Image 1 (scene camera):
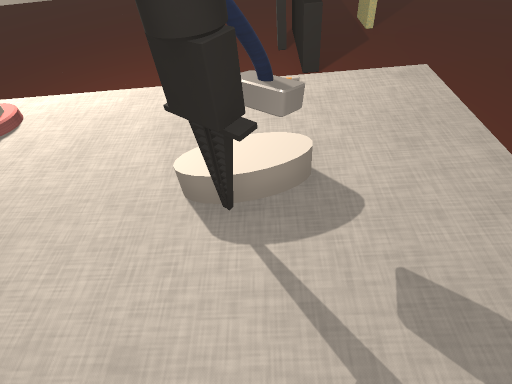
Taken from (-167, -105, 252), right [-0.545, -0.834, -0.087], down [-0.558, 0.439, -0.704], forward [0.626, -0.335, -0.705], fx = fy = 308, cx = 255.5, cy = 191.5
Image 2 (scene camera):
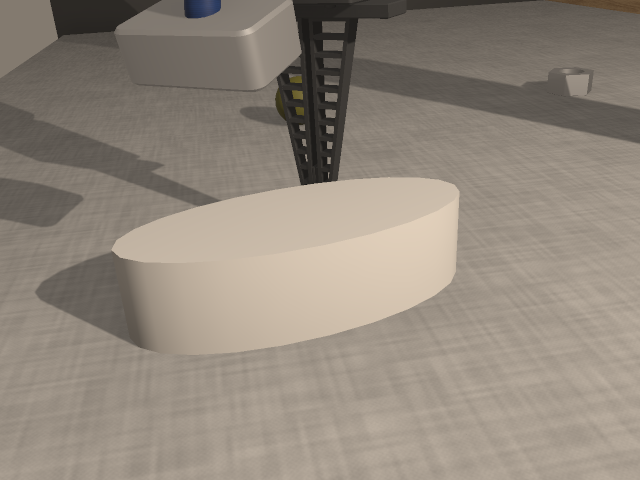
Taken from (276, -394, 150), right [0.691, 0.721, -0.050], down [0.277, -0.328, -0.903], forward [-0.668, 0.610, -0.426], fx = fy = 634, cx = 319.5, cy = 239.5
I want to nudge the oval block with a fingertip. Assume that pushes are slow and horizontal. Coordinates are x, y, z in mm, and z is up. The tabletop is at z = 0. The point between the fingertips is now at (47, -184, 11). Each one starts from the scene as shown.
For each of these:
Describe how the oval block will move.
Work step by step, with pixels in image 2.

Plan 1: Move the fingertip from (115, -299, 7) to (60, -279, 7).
Center of mass: (300, 257)
Path: (220, 389) to (183, 312)
Looking along the push, its line passes 55 mm left of the center of mass.
Pushing on the left turns it clockwise.
Answer: It slides, and turns clockwise by about 20° (seen from above).

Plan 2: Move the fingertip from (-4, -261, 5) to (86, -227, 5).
Center of mass: (300, 257)
Path: (147, 258) to (311, 291)
Looking along the push, its line passes 2 mm right of the center of mass.
The fingertip meets that side 34° from head-on, so it slides along it, and the force ends up right of the center of mass.
That turns it counterclockwise.
Answer: It slides, and turns counterclockwise by about 15° (seen from above).

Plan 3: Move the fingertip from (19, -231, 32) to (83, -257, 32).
Center of mass: (300, 257)
Path: (213, 205) to (252, 261)
Looking along the push, its line passes 26 mm right of the center of mass.
Pushing on the right turns it counterclockwise.
Answer: It slides, and turns counterclockwise by about 35° (seen from above).

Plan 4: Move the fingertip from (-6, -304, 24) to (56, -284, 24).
Center of mass: (300, 257)
Path: (55, 254) to (162, 281)
Looking along the push, its line passes 46 mm right of the center of mass.
Pushing on the right turns it counterclockwise.
Answer: It slides, and turns counterclockwise by about 10° (seen from above).

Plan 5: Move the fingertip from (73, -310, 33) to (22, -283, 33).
Center of mass: (300, 257)
Path: (123, 300) to (123, 238)
Looking along the push, its line passes 76 mm left of the center of mass.
Pushing on the left turns it clockwise.
Answer: It slides, and turns clockwise by about 20° (seen from above).
